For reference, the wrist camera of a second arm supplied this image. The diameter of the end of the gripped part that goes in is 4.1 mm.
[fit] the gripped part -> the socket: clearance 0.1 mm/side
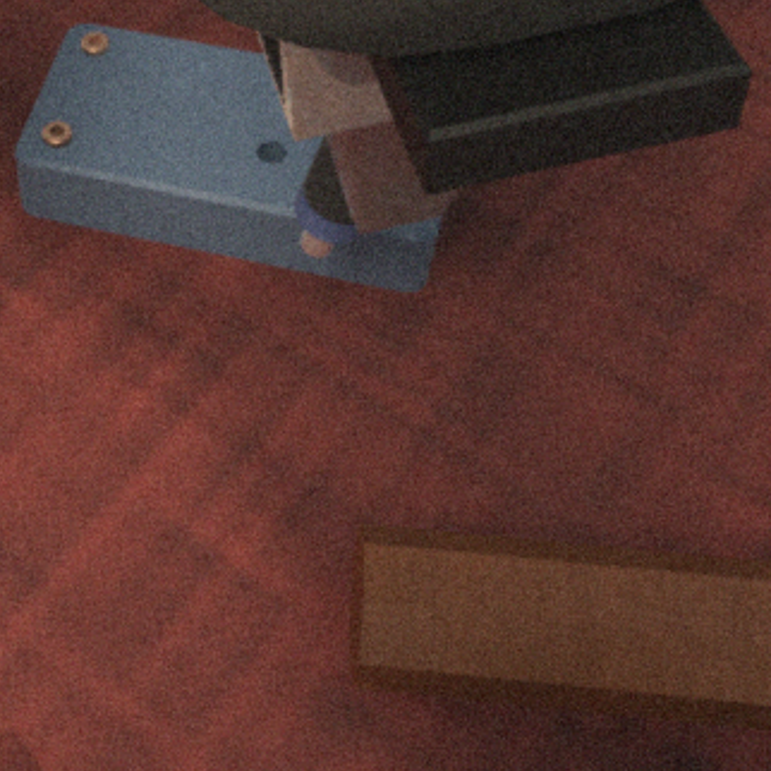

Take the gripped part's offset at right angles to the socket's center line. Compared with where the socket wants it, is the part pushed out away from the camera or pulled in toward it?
Pulled in
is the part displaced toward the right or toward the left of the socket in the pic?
toward the right
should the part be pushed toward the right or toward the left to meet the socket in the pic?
toward the left
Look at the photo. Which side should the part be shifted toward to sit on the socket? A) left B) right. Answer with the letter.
A
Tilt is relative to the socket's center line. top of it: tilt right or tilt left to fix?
left
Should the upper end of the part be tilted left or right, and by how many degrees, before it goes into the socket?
Left, 12 degrees
